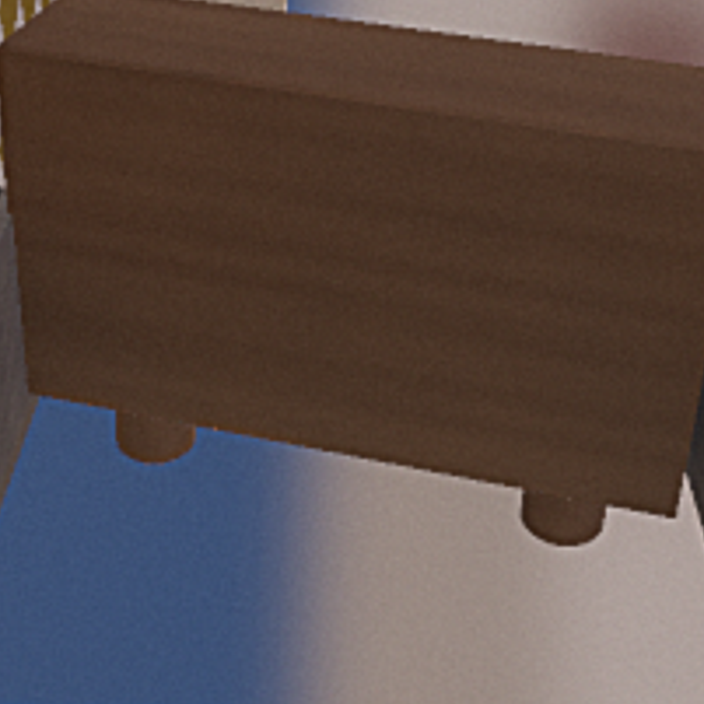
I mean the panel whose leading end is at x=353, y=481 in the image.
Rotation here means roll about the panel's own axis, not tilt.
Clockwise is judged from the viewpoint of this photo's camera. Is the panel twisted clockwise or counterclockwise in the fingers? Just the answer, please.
clockwise
